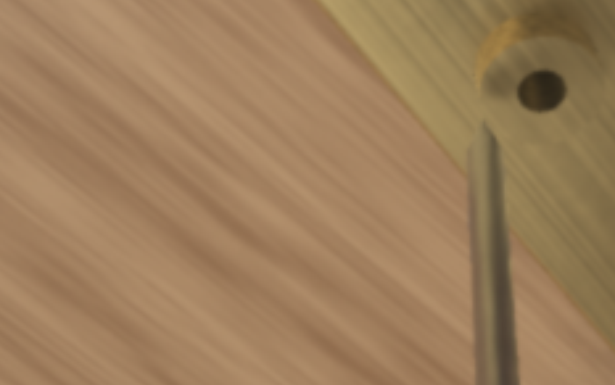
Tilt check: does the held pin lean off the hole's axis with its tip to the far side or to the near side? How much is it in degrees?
near side, 1°

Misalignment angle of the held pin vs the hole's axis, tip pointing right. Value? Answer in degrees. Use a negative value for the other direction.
4

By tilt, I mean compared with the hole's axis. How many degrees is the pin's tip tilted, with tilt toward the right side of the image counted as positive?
4°

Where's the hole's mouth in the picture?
[542, 91]

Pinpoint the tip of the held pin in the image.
[483, 122]

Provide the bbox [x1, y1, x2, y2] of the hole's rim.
[517, 69, 566, 112]

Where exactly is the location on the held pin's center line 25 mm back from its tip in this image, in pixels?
[494, 322]

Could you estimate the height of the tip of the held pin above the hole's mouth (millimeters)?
3.8 mm

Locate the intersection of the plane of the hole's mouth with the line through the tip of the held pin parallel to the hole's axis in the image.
[478, 97]
